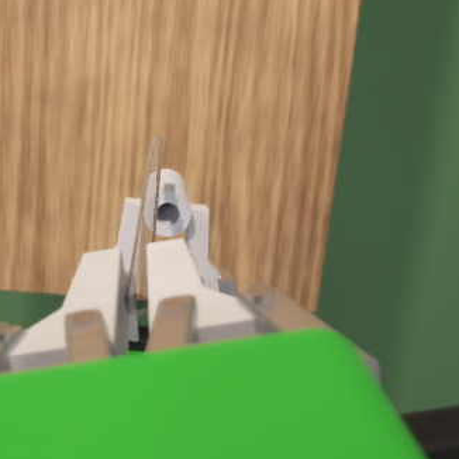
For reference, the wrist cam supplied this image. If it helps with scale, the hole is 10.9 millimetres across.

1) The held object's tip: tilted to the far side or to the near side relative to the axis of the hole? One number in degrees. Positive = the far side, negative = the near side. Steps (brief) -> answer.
If it were straight, the held object would be seen about 14° from end-on
It's seen about 15° from end-on
Its tail end leans 15 - 14 = 1° to the far side, so its tip points to the near side
=> -1
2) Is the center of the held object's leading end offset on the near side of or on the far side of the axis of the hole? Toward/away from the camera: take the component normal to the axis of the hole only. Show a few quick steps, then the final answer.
Tip at (157,142), hole at (167,214)
Gap along the axis ≈ 0.9 mm
Pushed straight in, it lands at (156,141)
Its miss has a component of 73.0 px to the near side
Scale that way ≈ 2.12 px/mm
Offset = 73.0 / 2.12 = 34.4 mm
=> near side
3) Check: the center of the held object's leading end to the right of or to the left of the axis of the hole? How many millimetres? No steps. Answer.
left, 1.7 mm
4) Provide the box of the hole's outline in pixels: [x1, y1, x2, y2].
[155, 202, 179, 225]
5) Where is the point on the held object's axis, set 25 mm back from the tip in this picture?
(155,158)
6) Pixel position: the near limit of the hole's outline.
(166,202)
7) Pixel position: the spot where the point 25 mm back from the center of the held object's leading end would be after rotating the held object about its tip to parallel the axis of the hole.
(158,157)
